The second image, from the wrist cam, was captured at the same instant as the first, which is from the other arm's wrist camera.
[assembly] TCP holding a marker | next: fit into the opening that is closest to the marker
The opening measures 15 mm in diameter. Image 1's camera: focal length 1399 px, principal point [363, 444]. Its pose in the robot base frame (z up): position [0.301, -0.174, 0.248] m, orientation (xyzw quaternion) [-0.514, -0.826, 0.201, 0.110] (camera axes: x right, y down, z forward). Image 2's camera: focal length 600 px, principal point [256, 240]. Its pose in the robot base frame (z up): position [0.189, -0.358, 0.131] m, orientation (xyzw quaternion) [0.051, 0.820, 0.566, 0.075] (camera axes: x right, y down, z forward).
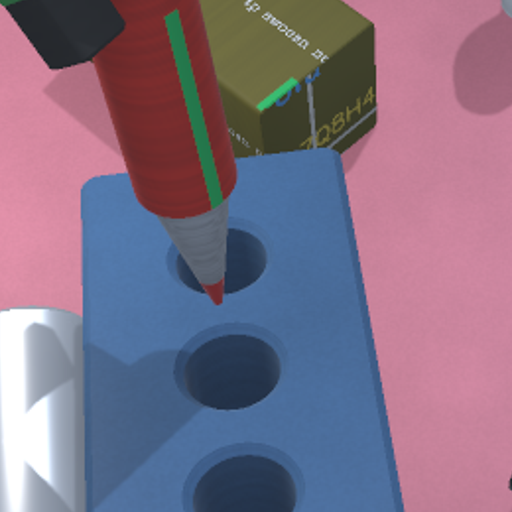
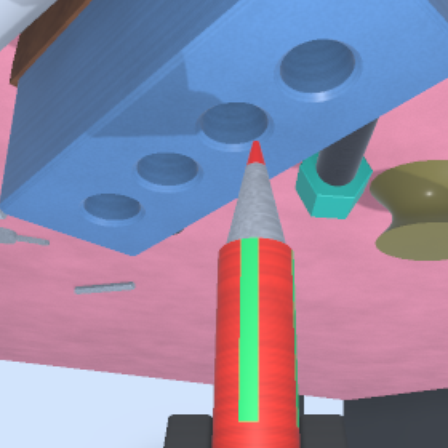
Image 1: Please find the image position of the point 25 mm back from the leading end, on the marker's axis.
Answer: [187, 185]
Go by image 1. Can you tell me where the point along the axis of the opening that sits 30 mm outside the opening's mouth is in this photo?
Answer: [203, 225]
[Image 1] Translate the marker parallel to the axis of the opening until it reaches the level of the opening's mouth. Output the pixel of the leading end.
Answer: [224, 334]
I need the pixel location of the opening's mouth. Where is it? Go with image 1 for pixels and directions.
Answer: [231, 365]
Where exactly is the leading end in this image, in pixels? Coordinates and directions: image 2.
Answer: [256, 142]
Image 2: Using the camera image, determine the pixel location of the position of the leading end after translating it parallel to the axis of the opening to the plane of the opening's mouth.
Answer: [253, 113]
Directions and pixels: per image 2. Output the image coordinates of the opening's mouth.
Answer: [234, 128]
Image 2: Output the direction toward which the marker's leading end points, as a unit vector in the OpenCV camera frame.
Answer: [0.00, -0.89, 0.46]
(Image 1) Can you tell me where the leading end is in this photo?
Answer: [218, 301]
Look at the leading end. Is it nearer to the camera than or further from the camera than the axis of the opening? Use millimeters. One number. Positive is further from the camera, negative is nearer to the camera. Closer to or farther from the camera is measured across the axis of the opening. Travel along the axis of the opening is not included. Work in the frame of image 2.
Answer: -5
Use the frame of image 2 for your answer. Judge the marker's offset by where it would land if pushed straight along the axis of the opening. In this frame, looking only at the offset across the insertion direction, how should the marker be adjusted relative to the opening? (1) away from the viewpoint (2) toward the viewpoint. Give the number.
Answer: 1
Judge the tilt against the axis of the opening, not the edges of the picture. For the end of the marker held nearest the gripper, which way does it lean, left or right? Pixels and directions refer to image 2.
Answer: left
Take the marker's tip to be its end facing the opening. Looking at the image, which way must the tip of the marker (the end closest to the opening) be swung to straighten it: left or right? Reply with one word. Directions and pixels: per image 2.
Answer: left
